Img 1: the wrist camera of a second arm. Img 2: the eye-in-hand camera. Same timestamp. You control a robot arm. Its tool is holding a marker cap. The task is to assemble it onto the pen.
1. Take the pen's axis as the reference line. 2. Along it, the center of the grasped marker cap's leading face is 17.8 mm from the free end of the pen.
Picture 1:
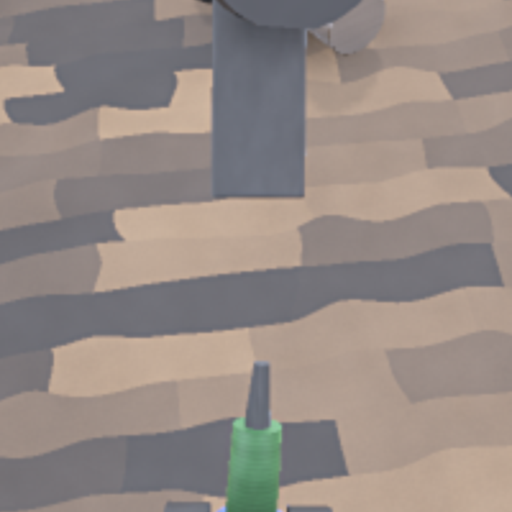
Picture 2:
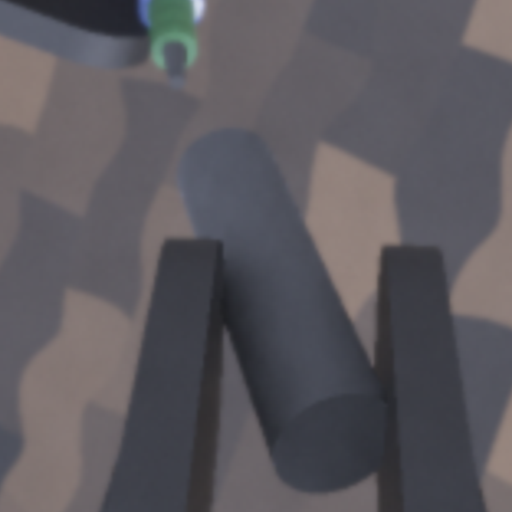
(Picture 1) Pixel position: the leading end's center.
[258, 198]
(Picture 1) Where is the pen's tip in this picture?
[261, 362]
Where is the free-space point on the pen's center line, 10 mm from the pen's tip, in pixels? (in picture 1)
[267, 275]
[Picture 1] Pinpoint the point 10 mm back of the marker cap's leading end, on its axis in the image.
[258, 107]
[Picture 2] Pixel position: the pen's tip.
[177, 82]
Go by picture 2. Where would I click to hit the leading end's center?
[224, 168]
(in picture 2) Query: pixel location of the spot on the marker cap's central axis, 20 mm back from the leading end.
[274, 291]
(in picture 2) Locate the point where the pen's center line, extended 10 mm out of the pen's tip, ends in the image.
[181, 130]
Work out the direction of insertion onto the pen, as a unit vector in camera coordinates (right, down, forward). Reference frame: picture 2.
[-0.11, -0.44, 0.89]
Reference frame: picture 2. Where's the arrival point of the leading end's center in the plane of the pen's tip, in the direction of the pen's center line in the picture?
[212, 79]
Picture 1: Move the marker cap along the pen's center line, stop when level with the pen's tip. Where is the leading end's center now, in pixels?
[247, 352]
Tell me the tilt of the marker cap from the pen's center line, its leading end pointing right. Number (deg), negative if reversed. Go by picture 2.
-9
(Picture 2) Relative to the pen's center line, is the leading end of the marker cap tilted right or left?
left
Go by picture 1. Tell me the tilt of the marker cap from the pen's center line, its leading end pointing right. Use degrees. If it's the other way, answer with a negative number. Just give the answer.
3
